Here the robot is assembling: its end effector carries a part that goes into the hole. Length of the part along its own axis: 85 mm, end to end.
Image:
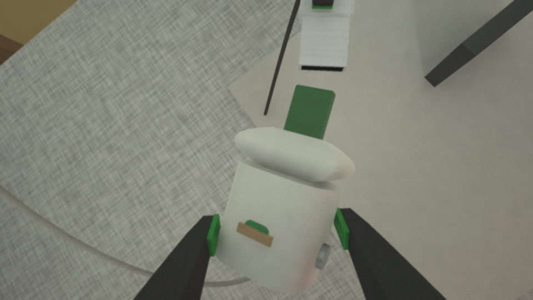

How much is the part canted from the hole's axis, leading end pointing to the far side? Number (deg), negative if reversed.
-5
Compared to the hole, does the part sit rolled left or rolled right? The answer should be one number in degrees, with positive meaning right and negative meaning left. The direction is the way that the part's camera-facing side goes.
-21
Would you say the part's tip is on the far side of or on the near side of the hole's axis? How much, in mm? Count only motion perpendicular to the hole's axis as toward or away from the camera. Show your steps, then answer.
Leading end at x=315, y=88, hole at x=322, y=68
Gap along the axis ≈ 11.3 mm
Pushed straight in, it lands at x=317, y=65
Its miss has a component of 3.3 px to the near side
Scale that way ≈ 0.76 px/mm
Offset = 3.3 / 0.76 = 4.3 mm
Final answer: near side, 4.3 mm
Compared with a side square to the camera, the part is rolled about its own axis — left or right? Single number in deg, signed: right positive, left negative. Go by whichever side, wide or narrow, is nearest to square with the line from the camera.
-21
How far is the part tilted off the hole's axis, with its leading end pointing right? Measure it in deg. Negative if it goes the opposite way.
12
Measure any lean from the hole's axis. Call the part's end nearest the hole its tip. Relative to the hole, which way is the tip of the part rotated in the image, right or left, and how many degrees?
Right, 12 degrees
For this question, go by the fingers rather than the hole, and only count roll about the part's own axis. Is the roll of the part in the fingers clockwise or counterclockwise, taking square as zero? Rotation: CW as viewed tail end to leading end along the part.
counterclockwise
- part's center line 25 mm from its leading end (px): x=301, y=140
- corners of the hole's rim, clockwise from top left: x=301, y=65, x=344, y=67, x=341, y=71, x=301, y=69
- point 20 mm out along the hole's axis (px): x=319, y=109
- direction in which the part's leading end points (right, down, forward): [0.27, -0.96, -0.05]
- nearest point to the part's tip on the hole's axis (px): x=320, y=91
